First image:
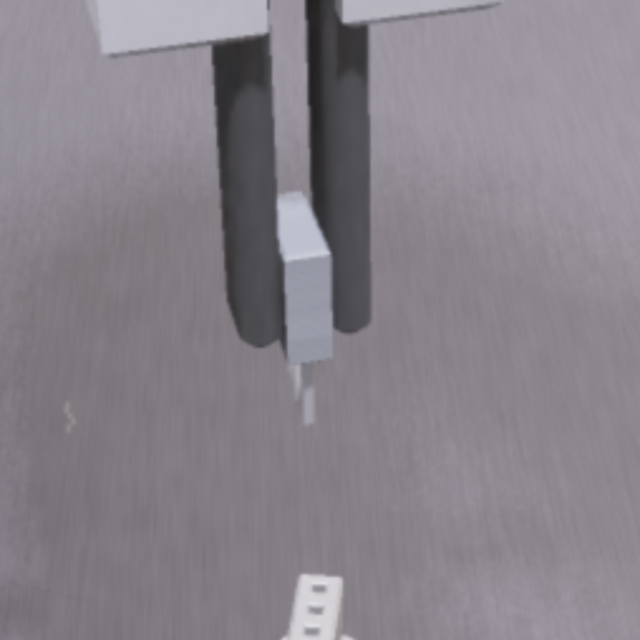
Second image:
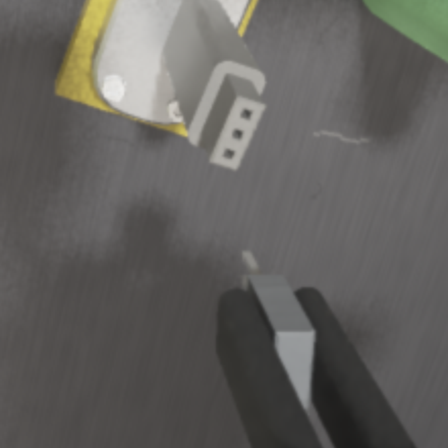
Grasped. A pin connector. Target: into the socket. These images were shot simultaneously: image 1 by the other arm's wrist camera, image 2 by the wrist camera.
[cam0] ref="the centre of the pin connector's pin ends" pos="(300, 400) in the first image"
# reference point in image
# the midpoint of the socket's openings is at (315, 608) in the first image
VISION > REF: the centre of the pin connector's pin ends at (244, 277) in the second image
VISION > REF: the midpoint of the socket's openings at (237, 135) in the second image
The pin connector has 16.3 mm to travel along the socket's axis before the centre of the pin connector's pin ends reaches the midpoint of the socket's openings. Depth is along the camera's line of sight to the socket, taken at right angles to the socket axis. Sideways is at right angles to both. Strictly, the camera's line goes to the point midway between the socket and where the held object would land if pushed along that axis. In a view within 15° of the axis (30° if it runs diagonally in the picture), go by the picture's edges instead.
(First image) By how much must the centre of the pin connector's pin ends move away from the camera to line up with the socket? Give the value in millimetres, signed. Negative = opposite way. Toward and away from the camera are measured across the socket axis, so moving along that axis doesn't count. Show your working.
The first image: tip at (300, 400), socket at (315, 608)
The second image: tip at (244, 277), socket at (237, 135)
Let g be the gap along the axis, d the offset away from the first image's camera, and s the offset to the right in the first image
s ≈ -1.8 mm
In the first image it looks 21.3 mm out along the axis: 0.78 g + 0.62 d = 21.3
In the second image it looks -6.9 mm across the axis (right is positive): -0.61 d - 0.79 s = -6.9
Solving: g = 16.5 mm, d = 13.6 mm
Answer: -13.6

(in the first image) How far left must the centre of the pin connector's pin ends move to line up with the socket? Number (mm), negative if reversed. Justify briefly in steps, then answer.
Tip at (300, 400), socket at (315, 608)
Gap along the axis ≈ 16.3 mm
Pushed straight in, it lands at (299, 528)
Its miss has a component of 17.2 px left
Scale that way ≈ 9.58 px/mm
Offset = 17.2 / 9.58 = 1.8 mm
Answer: -1.8

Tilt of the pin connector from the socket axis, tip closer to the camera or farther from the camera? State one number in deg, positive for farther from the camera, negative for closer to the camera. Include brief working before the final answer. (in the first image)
If it were straight, the pin connector would be seen about 57° from end-on
It's seen about 53° from end-on
Its tail end leans 57 - 53 = 4° closer to the camera, so its tip points farther from the camera
Answer: +4

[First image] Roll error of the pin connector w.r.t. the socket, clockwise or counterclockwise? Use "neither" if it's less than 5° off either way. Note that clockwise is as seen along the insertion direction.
Counterclockwise
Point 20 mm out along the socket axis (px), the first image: (318, 445)
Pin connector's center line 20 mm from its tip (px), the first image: (294, 236)
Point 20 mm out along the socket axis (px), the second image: (267, 203)
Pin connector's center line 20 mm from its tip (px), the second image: (289, 369)
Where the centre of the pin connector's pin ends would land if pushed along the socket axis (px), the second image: (223, 215)
